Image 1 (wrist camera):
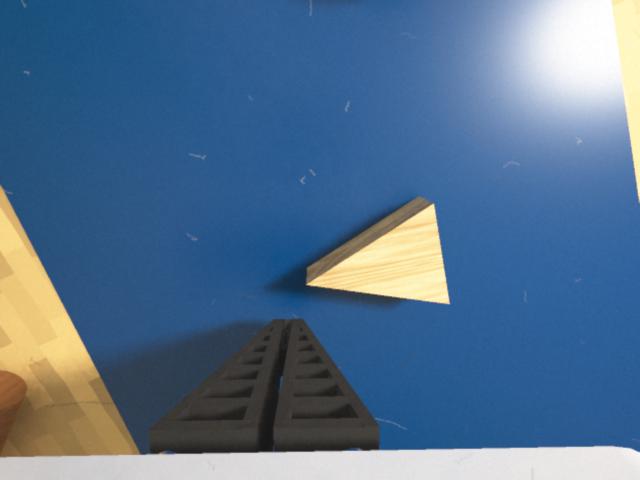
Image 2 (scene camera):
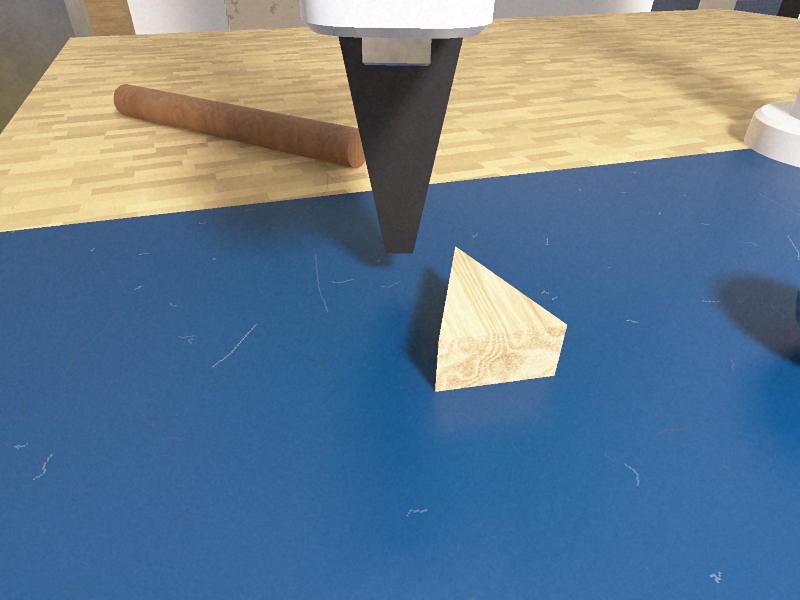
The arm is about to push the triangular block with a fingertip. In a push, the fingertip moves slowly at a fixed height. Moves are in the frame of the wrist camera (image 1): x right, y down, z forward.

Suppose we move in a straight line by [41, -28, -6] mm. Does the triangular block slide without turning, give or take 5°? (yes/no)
no

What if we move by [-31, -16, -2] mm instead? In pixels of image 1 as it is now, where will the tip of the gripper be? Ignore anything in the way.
[204, 290]

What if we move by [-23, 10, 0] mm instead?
[229, 356]

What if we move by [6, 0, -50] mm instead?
[297, 374]

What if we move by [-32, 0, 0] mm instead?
[204, 330]

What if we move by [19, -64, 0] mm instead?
[339, 162]
